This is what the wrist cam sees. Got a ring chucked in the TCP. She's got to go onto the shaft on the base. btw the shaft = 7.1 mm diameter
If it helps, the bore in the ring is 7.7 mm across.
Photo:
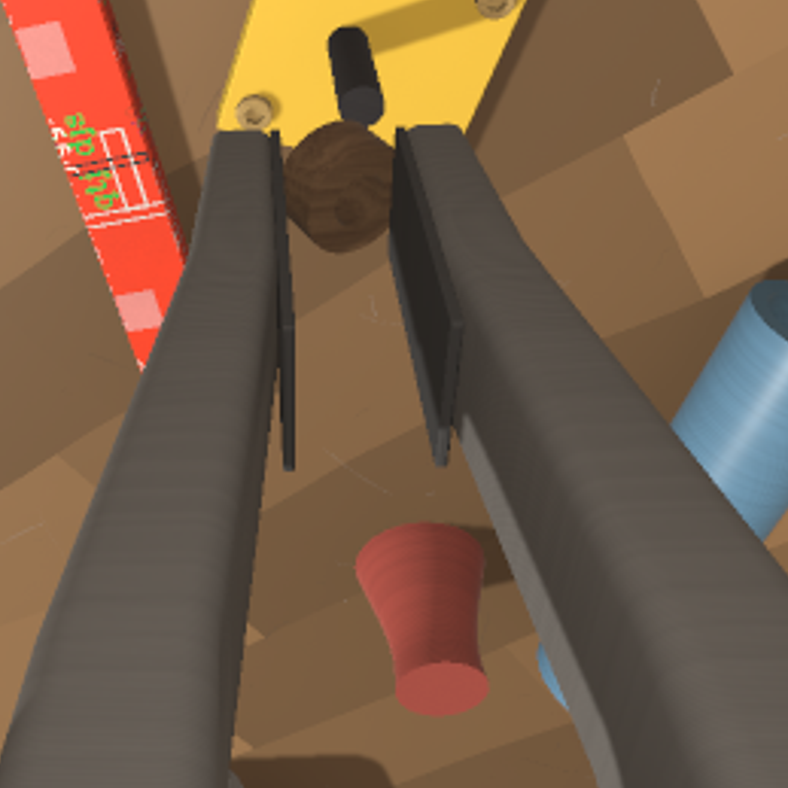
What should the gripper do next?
Swing the ring's rear end 29 degrees left and 8 degrees closer to the camera, pivoting on its leading end. Move the ring 6 mm right and 3 mm farther from the camera. Then slide it straight on.
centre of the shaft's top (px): (361, 107)
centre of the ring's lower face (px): (326, 172)
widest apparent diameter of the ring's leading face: 119 px
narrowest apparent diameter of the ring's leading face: 81 px
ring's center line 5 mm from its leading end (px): (348, 190)
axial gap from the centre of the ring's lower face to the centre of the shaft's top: 21 mm
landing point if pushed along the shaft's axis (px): (316, 98)
